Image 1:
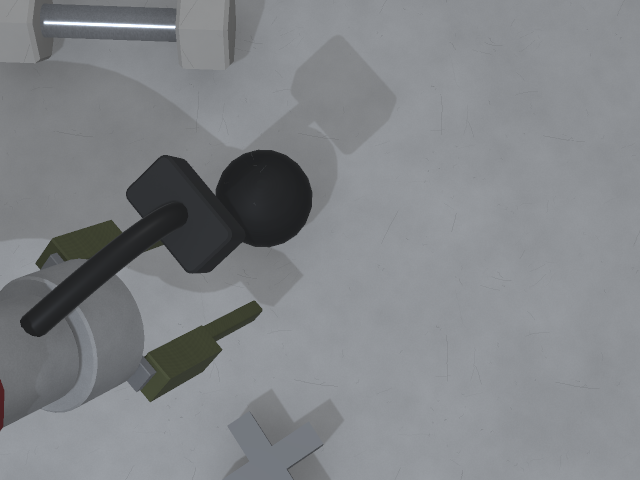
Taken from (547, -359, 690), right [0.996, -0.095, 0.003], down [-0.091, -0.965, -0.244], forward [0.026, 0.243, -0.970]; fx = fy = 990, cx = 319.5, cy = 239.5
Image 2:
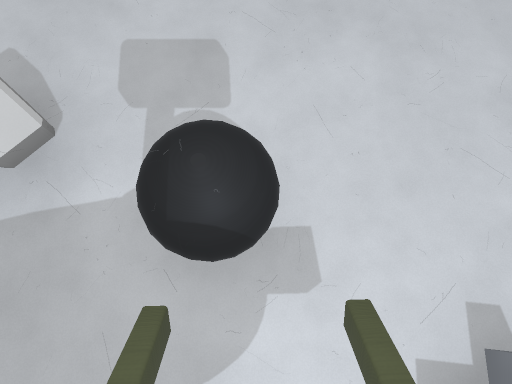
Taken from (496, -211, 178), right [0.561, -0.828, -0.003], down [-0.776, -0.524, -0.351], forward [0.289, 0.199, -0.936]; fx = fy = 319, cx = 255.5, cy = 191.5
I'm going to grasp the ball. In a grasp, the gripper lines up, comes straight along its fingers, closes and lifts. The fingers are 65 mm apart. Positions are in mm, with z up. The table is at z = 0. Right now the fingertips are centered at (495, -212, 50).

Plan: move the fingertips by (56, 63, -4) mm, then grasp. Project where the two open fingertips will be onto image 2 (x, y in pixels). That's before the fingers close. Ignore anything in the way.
(143, 132) and (280, 128)

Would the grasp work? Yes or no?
No
